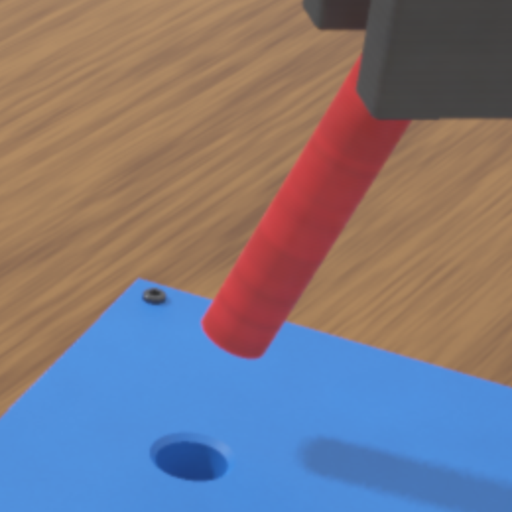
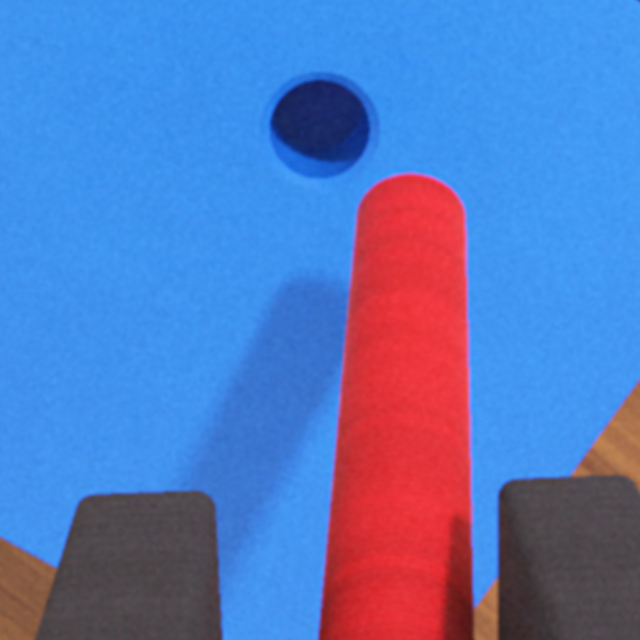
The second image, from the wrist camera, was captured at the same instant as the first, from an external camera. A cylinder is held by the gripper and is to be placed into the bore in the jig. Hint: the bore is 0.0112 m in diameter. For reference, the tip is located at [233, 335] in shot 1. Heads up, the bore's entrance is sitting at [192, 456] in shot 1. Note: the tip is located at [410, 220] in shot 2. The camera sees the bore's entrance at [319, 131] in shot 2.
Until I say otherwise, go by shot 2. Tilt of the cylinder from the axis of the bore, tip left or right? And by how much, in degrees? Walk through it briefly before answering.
Tip at [410, 220]
50 mm back along its center line: [397, 606]
If it were straight, that would be at [472, 407]
The difference has a component of 65.8 px left
At about 14.45 px/mm, that's 65.8 / 14.45 = 4.6 mm
Its rear end leans asin(4.6 / 50) = 5° that way, so its tip points right
Answer: Right, 5 deg
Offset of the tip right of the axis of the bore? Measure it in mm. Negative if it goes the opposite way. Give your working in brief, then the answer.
Tip at [410, 220], bore at [319, 131]
Gap along the axis ≈ 16.6 mm
Pushed straight in, it lands at [398, 182]
Its miss has a component of 79.1 px right
Scale that way ≈ 9.08 px/mm
Offset = 79.1 / 9.08 = 8.7 mm
Answer: 8.7
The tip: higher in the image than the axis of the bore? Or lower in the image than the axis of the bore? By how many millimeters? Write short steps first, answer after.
Tip at [410, 220], bore at [319, 131]
Gap along the axis ≈ 16.6 mm
Pushed straight in, it lands at [398, 182]
Its miss has a component of 51.1 px down in the image
Scale that way ≈ 8.88 px/mm
Offset = 51.1 / 8.88 = 5.8 mm
Answer: Lower, 5.8 mm
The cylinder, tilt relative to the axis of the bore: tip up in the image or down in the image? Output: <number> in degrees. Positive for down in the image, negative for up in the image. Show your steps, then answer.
Tip at [410, 220]
50 mm back along its center line: [397, 606]
If it were straight, that would be at [472, 407]
The difference has a component of 217.3 px down in the image
At about 13.33 px/mm, that's 217.3 / 13.33 = 16.3 mm
Its rear end leans asin(16.3 / 50) = 19° that way, so its tip points up in the image
Answer: -19
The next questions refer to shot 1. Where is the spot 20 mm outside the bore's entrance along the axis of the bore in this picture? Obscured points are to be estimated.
[208, 346]
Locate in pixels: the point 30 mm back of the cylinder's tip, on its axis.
[330, 178]
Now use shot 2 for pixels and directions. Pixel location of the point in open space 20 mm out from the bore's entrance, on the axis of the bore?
[324, 171]
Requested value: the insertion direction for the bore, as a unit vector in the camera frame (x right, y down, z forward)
[0.00, -0.23, 0.97]
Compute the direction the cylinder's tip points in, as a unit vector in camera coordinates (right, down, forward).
[0.09, -0.54, 0.84]
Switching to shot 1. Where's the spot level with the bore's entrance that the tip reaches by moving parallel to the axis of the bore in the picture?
[220, 425]
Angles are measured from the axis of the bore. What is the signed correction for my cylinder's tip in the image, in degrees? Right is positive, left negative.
20°
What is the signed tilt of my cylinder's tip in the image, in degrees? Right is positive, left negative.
-20°
